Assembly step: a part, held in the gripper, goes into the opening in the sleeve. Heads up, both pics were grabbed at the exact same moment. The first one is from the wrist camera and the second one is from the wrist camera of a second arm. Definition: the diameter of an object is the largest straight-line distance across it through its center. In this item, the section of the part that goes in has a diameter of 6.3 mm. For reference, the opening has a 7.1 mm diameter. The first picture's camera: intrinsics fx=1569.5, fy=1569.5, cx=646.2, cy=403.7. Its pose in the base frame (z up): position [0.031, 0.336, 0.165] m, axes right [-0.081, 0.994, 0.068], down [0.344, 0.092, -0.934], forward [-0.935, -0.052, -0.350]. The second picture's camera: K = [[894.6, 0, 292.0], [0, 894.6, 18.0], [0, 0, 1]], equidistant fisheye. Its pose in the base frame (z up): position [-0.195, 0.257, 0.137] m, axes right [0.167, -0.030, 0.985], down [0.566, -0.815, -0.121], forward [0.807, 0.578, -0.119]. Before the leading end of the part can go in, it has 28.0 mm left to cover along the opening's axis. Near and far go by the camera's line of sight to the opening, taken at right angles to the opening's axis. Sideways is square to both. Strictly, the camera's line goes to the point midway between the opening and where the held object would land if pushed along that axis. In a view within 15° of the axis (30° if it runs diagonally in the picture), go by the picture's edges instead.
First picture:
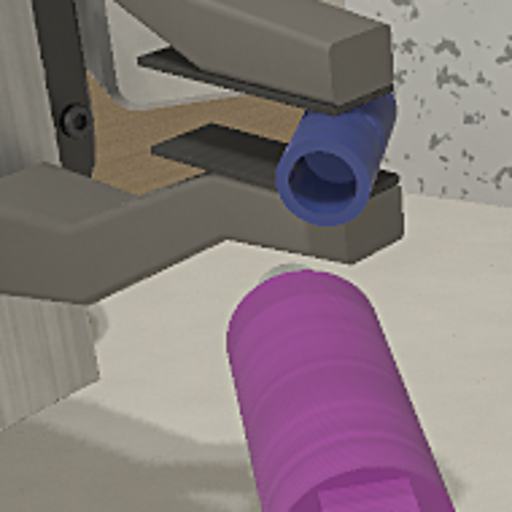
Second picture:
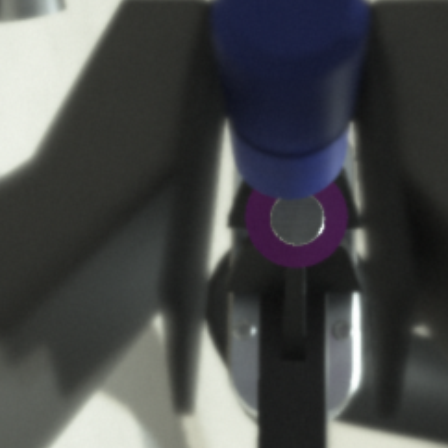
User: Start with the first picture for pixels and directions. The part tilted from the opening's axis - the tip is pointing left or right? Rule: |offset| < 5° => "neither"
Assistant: Left

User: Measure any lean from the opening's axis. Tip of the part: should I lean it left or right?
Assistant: Right.

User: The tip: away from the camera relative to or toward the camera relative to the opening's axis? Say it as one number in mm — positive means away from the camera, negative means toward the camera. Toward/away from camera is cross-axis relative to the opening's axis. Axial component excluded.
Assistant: -2

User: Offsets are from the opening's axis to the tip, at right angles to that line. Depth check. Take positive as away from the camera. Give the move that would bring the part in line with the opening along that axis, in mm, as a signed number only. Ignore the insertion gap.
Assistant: +2
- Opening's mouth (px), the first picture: (323, 183)
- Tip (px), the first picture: (290, 293)
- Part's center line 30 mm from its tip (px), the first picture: (344, 469)
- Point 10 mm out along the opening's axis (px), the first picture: (306, 222)
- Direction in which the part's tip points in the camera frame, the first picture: [-0.32, -0.49, 0.81]
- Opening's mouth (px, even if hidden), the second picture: (288, 145)
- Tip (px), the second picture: (297, 218)
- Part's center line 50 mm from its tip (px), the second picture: (293, 212)
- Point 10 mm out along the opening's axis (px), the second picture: (288, 182)
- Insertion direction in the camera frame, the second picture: [0.01, -0.49, -0.87]
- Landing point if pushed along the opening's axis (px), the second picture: (301, 125)
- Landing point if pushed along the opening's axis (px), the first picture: (339, 174)

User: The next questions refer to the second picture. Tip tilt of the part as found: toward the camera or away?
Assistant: As found, the tip is tilted 18° toward the camera.

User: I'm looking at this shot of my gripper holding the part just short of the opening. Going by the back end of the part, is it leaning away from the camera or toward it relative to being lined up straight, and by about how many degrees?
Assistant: Away from the camera, 18°
